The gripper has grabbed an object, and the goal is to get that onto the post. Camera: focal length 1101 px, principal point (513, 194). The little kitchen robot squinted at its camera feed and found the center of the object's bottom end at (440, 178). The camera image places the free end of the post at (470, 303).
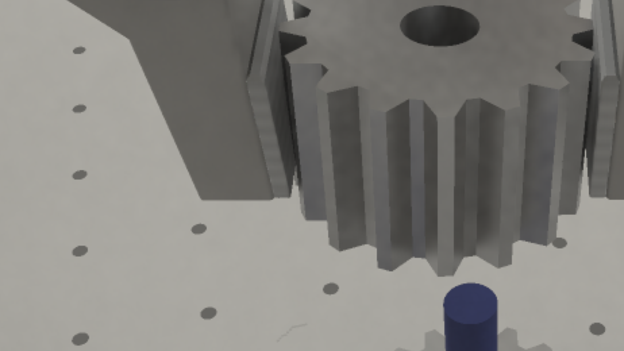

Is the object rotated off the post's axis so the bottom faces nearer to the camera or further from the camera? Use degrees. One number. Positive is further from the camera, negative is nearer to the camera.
-4

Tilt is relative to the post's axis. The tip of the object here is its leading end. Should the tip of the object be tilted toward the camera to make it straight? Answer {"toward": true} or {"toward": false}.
{"toward": false}

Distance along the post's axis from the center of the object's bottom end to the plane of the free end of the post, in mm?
23.8 mm

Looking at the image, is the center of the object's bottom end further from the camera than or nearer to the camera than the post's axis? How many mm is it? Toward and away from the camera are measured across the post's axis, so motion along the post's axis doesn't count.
0.5 mm further

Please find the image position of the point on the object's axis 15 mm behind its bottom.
(440, 78)

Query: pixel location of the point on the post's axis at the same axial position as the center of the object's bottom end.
(467, 179)

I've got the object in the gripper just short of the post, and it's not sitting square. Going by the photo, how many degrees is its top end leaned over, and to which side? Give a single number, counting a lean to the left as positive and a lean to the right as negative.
-2°

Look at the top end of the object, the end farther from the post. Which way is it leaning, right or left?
Right

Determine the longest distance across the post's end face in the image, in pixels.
54

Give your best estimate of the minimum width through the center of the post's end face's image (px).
41

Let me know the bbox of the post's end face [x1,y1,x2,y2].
[443, 282, 497, 324]

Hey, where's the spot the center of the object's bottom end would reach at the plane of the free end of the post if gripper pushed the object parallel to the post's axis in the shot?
(445, 301)

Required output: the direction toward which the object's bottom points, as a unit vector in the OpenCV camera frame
[-0.04, 0.77, 0.63]

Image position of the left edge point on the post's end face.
(443, 304)

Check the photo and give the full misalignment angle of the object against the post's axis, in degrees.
5
